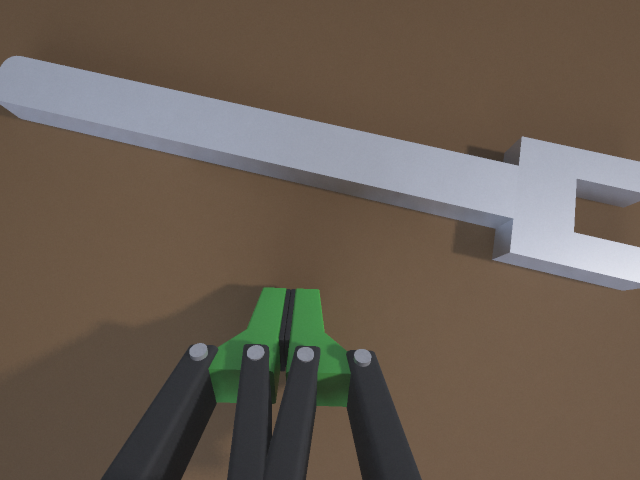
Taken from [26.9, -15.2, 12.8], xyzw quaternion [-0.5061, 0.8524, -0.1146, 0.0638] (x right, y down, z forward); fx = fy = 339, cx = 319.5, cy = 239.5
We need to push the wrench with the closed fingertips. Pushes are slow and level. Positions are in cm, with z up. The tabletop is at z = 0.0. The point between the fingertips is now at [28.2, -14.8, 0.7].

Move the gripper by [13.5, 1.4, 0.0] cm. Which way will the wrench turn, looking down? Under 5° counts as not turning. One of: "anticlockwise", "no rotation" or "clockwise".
clockwise
